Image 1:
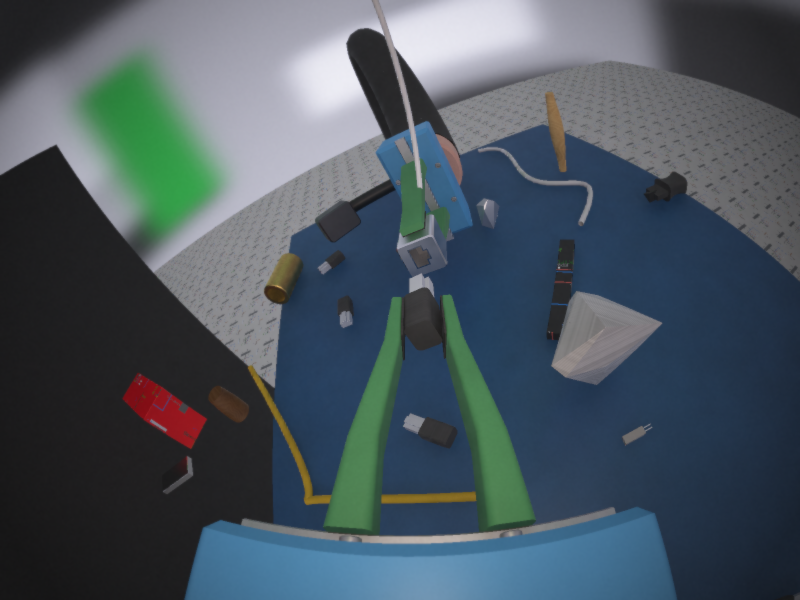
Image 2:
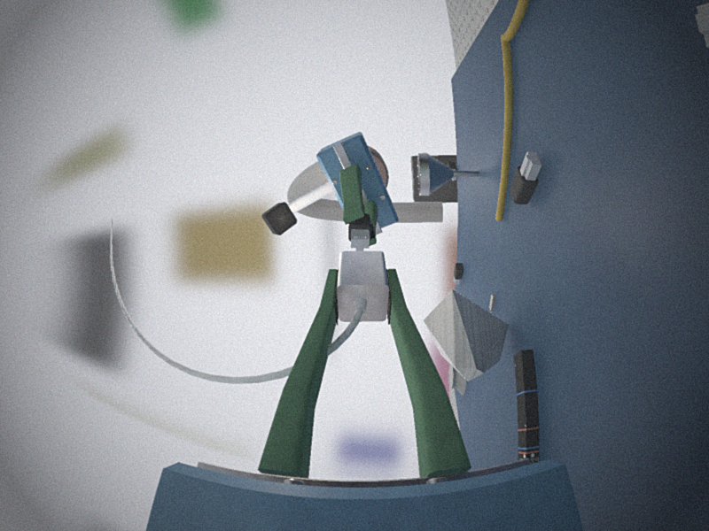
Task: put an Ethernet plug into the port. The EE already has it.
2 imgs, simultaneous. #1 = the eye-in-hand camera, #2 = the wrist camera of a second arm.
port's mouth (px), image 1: (419, 257)
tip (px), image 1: (420, 284)
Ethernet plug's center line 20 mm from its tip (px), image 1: (422, 308)
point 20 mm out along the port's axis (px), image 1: (417, 277)
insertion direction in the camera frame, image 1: [0.10, -0.62, 0.78]
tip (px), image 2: (360, 243)
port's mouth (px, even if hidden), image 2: (360, 266)
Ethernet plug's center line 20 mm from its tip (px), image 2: (359, 230)
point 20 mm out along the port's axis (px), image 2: (360, 247)
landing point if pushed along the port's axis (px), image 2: (360, 269)
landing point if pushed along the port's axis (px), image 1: (422, 255)
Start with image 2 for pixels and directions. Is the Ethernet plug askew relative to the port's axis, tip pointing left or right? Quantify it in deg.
0 degrees
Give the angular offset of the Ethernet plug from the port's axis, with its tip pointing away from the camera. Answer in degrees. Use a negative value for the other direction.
-5
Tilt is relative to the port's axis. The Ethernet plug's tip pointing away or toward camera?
toward
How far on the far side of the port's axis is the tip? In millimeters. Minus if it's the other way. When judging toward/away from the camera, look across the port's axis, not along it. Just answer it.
2
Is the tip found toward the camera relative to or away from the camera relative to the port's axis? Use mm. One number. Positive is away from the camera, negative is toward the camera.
2
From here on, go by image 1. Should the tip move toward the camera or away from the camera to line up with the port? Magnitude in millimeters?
1 mm away
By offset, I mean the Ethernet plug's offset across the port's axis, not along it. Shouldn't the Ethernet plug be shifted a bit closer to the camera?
No
